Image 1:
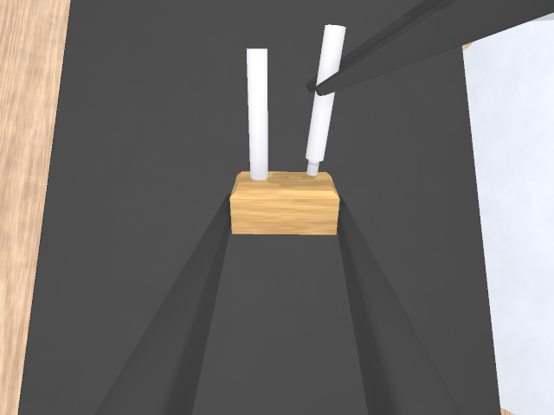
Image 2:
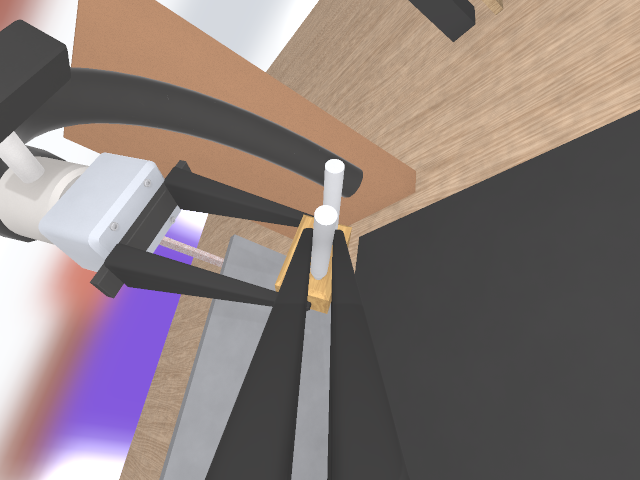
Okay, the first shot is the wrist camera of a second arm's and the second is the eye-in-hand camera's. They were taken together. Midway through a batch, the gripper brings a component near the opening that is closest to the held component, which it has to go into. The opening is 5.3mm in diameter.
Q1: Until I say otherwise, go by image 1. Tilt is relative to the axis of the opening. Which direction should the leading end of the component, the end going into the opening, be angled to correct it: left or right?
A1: right

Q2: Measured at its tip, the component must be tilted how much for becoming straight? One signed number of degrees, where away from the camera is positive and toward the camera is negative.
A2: +4°

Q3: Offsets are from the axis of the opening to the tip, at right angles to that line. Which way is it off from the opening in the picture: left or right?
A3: Right

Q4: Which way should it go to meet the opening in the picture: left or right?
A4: Left

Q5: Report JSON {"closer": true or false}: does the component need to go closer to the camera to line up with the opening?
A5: {"closer": true}

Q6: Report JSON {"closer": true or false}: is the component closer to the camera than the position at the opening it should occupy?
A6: {"closer": false}

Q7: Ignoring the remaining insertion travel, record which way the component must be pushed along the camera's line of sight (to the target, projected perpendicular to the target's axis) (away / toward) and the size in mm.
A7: Toward, 1.7 mm
